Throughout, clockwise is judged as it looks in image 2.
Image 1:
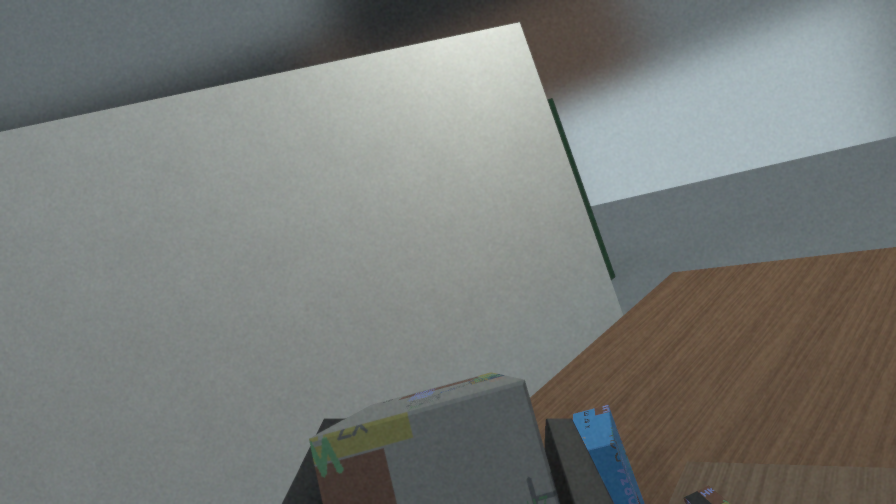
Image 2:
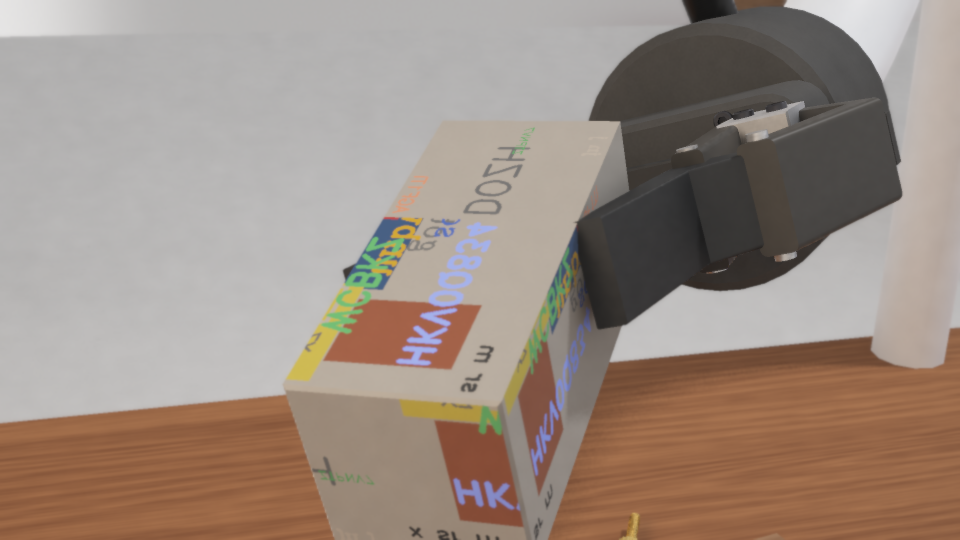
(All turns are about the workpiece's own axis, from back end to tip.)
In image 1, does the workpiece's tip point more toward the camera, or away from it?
away
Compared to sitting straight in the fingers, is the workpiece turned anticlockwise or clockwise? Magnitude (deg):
15 degrees clockwise
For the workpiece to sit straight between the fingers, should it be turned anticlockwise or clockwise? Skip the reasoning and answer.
anticlockwise
